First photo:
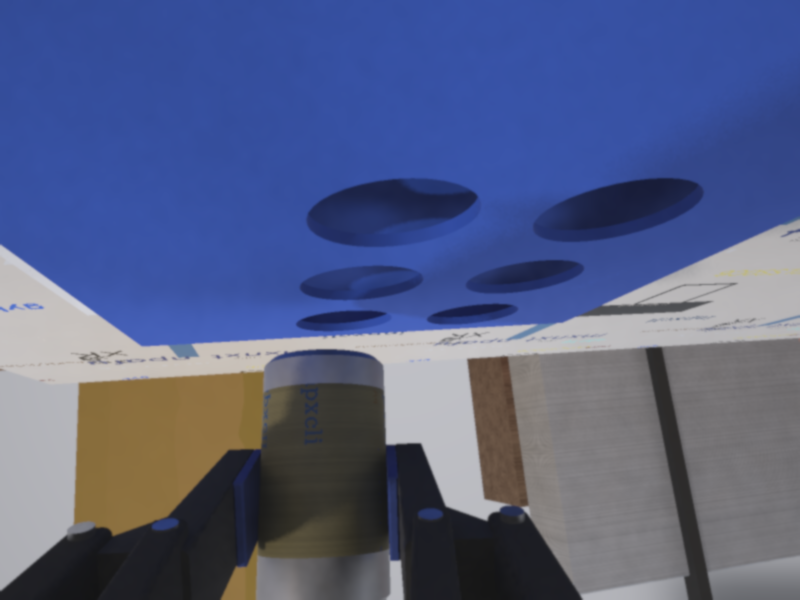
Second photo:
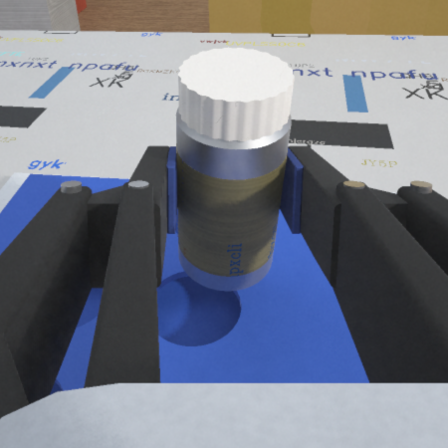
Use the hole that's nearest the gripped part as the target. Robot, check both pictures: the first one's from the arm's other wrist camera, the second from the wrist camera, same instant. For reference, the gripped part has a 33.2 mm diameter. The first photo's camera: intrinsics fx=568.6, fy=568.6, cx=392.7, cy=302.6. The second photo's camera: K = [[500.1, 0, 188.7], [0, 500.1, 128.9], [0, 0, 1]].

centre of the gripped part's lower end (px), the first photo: [324, 361]
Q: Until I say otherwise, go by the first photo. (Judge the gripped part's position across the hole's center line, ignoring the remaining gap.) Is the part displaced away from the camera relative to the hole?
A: Yes
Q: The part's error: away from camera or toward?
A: Away from the camera.
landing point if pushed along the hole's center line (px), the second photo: [226, 296]
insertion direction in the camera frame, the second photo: [0.06, 0.87, 0.49]
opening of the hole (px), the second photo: [193, 305]
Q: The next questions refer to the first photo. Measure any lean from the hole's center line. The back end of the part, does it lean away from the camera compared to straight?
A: No
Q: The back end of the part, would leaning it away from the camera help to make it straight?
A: Yes
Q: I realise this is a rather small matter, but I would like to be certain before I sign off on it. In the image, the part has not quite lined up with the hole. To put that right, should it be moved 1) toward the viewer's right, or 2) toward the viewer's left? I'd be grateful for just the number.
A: 1
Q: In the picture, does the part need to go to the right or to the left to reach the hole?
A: It needs to go to the right.
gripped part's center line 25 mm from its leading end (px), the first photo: [324, 452]
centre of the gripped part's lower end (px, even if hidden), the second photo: [224, 256]
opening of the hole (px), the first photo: [362, 284]
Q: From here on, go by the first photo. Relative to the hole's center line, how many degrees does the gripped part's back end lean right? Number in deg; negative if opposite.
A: -4
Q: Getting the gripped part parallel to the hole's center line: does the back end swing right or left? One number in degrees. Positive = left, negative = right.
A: -4
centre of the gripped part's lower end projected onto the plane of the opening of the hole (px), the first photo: [320, 291]
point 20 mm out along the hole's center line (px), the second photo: [190, 265]
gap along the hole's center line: 20.5 mm
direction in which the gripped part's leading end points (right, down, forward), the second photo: [0.00, 0.83, 0.56]
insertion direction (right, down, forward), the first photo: [-0.09, -0.97, 0.23]
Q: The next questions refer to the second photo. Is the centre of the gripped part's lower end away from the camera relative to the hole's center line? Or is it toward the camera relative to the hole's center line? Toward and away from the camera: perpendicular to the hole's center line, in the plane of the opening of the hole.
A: away
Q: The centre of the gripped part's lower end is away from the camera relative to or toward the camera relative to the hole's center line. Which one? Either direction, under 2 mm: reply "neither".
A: away
